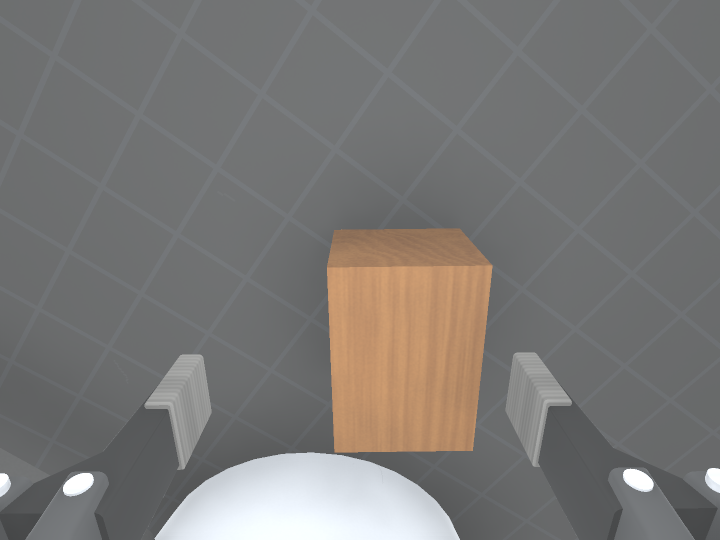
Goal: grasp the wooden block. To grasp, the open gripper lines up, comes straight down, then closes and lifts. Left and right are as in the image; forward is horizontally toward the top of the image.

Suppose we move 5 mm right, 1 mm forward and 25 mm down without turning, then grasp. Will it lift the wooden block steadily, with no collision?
Yes.

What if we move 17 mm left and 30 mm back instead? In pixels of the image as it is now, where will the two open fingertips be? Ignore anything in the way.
(166, 468) and (443, 466)

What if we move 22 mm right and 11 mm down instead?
(290, 362) and (566, 360)

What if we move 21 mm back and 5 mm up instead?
(211, 456) and (506, 453)
